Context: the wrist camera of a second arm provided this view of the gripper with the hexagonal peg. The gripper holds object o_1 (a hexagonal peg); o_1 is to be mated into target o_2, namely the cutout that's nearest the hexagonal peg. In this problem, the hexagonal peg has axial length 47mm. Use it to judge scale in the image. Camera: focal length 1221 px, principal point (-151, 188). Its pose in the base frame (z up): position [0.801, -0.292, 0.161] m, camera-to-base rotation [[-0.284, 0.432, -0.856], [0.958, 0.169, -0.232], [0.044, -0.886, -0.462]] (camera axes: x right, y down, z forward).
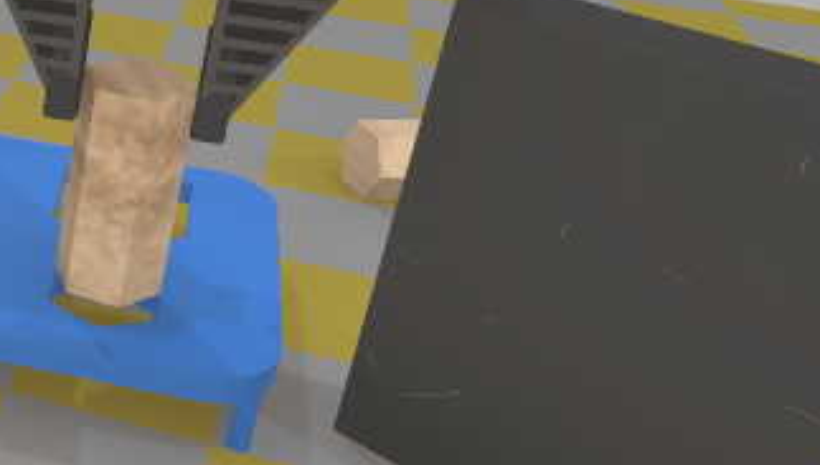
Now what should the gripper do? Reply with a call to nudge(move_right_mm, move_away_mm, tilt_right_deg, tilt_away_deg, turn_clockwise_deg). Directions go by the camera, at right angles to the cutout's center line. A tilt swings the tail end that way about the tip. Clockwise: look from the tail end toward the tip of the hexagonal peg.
nudge(0.1, -0.1, 0, 1, 18)
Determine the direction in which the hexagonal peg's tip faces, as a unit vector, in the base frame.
[-0.02, 0.00, -1.00]
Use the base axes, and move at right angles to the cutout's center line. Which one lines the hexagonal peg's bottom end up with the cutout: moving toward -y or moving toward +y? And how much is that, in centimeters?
0.0 cm
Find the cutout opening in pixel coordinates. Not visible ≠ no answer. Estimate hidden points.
(104, 294)
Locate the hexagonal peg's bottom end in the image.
(106, 279)
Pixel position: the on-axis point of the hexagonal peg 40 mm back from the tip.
(134, 112)
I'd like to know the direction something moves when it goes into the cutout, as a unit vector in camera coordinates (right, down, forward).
[-0.04, 0.89, 0.46]
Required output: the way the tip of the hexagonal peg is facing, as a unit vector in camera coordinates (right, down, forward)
[-0.04, 0.88, 0.48]
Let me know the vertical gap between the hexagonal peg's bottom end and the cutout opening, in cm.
0.4 cm
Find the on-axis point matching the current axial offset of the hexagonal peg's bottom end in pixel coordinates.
(107, 279)
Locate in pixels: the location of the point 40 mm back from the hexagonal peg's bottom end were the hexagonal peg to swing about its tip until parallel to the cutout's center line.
(134, 111)
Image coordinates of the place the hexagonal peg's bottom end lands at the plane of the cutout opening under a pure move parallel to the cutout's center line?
(104, 293)
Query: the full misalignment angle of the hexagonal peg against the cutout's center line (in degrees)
1 degree
